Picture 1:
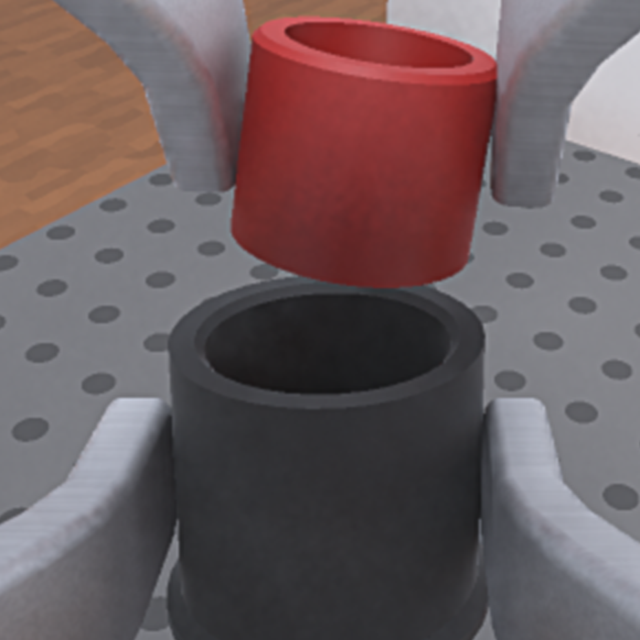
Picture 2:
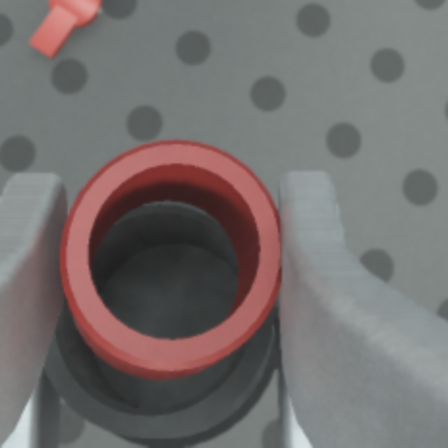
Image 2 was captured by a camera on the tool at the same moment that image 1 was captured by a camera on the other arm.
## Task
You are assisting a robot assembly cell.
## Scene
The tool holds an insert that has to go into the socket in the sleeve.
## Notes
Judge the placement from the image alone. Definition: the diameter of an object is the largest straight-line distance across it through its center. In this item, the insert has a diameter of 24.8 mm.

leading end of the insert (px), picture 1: (351, 238)
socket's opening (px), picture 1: (329, 332)
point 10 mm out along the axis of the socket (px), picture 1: (328, 242)
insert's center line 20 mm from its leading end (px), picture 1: (378, 51)
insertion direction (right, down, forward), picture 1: [-0.02, 0.96, 0.27]
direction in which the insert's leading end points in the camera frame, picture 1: [-0.16, 0.95, 0.28]
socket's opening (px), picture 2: (155, 305)
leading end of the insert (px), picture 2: (165, 275)
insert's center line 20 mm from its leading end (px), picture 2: (174, 249)
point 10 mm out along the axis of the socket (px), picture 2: (147, 296)
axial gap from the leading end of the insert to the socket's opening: 10 mm
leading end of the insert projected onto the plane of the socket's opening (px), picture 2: (172, 285)
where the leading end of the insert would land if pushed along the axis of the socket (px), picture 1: (351, 322)
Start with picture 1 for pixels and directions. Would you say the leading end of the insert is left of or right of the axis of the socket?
right
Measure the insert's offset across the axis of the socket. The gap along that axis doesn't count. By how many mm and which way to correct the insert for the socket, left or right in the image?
2 mm left
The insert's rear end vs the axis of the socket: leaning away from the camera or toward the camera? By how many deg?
toward, 1°
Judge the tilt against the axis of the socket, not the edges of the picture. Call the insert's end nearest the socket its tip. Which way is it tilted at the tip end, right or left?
left
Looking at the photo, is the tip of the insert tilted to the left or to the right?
To the left.
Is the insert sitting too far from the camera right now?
Yes
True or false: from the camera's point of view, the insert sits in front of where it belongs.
False
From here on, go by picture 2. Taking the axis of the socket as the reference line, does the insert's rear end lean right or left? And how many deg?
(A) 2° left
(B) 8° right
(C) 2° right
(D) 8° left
B
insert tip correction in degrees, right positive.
8
